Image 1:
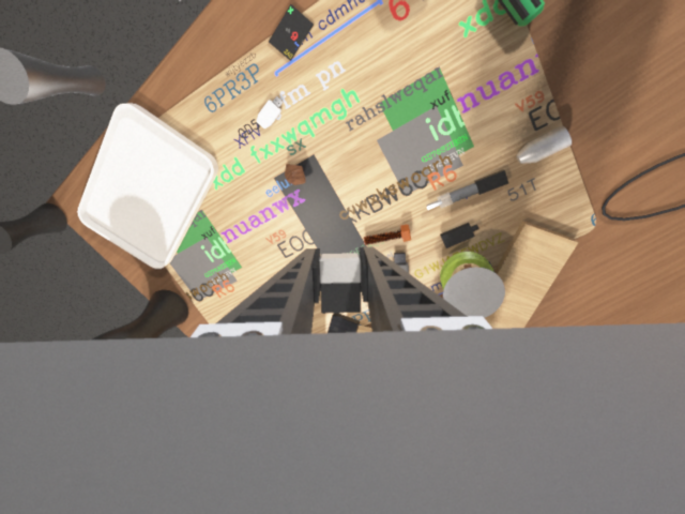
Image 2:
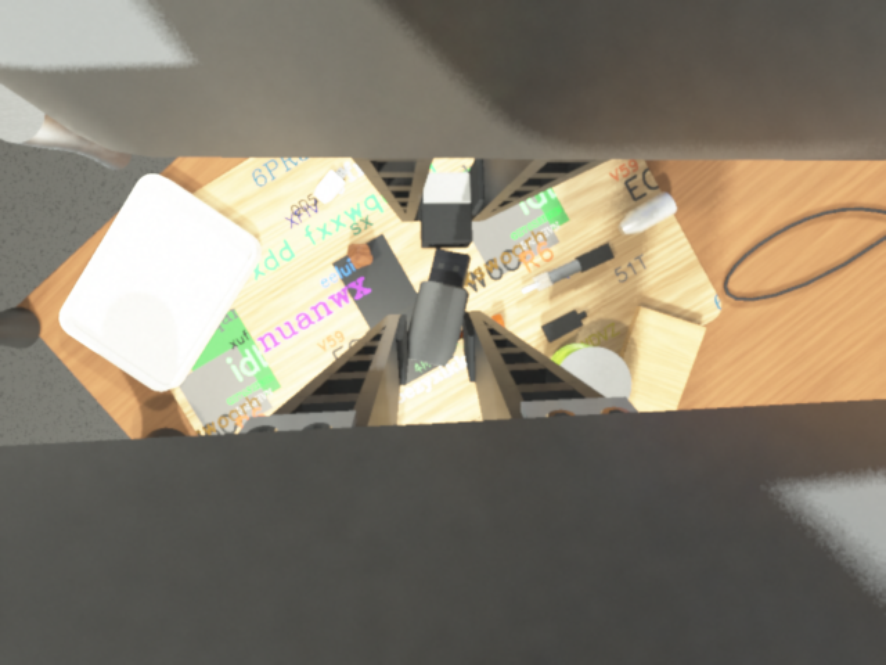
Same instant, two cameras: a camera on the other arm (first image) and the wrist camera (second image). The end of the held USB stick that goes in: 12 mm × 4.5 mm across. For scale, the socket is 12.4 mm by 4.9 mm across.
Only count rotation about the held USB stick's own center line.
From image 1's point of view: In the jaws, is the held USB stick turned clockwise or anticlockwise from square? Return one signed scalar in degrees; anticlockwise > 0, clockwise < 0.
-12
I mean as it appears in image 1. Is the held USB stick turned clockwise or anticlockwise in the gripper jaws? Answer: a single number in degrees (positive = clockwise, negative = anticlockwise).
12
